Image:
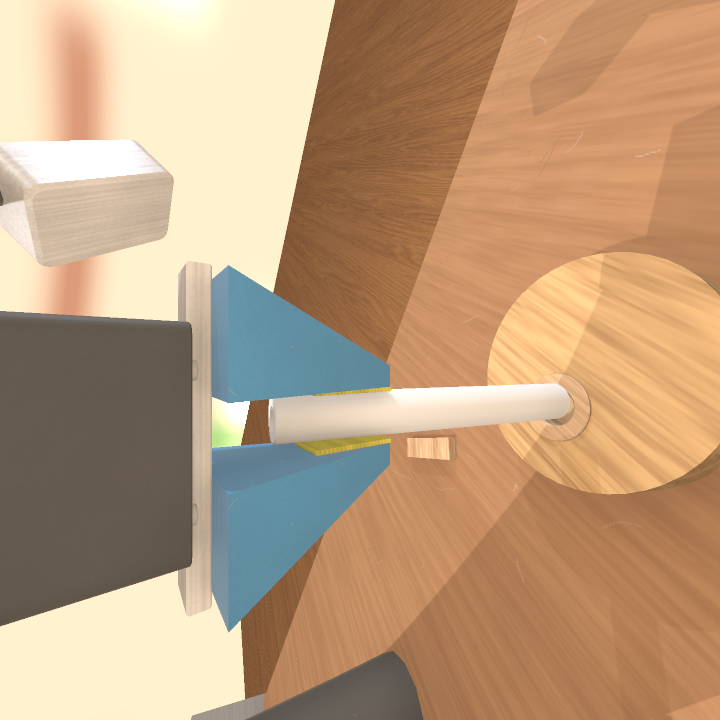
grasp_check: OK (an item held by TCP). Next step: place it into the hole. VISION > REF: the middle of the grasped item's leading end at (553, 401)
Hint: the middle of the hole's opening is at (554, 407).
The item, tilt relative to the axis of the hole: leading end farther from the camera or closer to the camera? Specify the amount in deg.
4 degrees closer

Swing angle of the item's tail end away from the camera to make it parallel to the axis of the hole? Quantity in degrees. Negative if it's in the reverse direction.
-4

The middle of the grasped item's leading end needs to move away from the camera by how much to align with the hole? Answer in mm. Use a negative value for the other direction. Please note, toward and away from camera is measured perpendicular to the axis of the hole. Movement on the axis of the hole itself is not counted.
6.5

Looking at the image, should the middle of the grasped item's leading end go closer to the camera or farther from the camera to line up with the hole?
Farther

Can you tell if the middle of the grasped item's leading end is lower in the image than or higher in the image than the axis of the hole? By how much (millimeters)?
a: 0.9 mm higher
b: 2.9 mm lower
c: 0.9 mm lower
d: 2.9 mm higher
d

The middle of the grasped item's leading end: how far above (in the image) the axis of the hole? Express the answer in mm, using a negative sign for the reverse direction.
2.9

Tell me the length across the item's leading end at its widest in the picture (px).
36

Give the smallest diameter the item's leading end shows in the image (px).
31

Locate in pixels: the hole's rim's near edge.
(572, 408)

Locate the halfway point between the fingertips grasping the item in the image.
(378, 411)

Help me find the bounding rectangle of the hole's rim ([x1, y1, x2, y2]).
[537, 388, 572, 425]

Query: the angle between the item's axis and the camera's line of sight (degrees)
38

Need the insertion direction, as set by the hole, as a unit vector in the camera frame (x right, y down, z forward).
[0.89, 0.12, 0.44]

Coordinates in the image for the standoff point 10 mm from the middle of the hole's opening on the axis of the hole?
(541, 405)

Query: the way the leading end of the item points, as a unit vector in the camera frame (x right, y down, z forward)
[0.92, 0.00, 0.39]

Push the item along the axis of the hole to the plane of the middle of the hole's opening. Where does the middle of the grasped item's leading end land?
(567, 402)

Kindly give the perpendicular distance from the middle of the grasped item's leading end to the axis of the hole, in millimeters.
7.1
